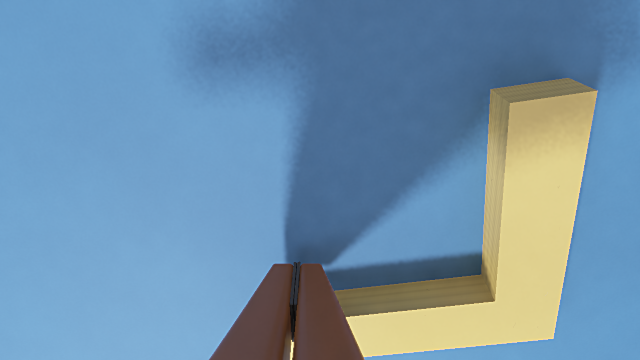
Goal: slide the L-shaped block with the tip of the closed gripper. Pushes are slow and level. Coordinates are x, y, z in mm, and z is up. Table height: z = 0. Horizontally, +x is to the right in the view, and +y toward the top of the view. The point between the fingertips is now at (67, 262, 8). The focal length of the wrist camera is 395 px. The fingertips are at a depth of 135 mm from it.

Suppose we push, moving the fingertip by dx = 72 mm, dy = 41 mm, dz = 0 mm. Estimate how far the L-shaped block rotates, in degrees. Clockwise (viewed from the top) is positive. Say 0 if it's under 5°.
17

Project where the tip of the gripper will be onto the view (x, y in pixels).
(542, 173)

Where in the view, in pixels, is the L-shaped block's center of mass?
(453, 274)
